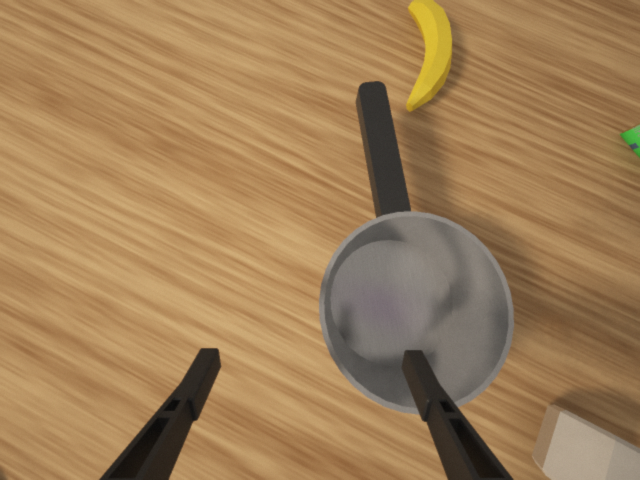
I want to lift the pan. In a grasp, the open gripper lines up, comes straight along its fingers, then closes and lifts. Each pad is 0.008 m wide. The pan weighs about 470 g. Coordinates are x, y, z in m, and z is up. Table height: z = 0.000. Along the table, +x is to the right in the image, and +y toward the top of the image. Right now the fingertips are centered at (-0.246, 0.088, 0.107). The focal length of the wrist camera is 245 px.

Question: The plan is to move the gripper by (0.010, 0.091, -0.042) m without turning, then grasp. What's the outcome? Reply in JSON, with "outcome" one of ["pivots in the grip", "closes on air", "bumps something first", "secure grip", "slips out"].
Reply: {"outcome": "closes on air"}
